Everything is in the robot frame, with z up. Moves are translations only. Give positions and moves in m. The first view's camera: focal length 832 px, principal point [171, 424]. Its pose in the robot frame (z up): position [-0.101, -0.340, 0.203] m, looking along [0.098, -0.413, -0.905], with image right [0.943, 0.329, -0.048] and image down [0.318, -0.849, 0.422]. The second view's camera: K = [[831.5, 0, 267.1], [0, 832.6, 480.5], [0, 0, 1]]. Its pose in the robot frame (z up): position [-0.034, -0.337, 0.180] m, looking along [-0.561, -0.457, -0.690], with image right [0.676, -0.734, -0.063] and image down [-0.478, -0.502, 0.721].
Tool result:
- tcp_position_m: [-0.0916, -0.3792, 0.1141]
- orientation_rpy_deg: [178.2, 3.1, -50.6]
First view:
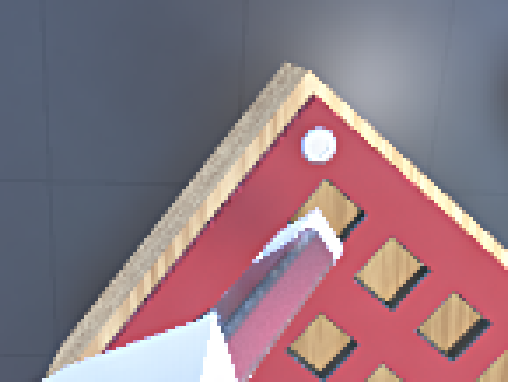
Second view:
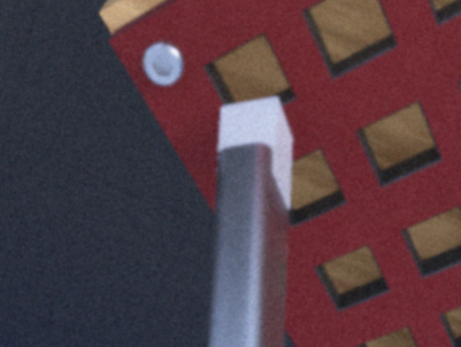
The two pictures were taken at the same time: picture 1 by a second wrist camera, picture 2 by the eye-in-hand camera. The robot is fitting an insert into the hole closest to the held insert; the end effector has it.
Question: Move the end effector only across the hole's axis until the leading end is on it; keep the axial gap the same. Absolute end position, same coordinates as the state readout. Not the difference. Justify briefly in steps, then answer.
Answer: Now at [-0.0916, -0.3792, 0.1141]
Move by [0.0017, 0.0033, 0.0000]
x: -0.0916 + 0.0017 = -0.0899
y: -0.3792 + 0.0033 = -0.3759
z: 0.1141 + 0.0000 = 0.1141
Final answer: [-0.0899, -0.3759, 0.1141]
